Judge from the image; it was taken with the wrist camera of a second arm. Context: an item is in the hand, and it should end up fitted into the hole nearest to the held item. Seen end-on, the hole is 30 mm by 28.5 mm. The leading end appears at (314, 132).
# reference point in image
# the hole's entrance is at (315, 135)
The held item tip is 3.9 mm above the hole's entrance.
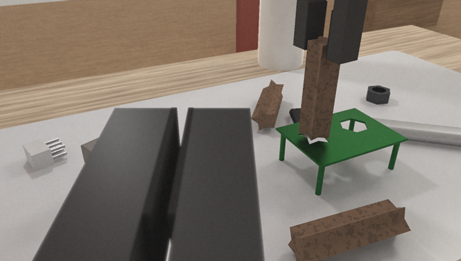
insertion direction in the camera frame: [0.00, 0.86, 0.50]
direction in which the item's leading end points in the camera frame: [0.00, 0.86, 0.50]

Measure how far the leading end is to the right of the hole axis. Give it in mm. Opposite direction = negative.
-0.7
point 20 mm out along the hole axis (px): (317, 115)
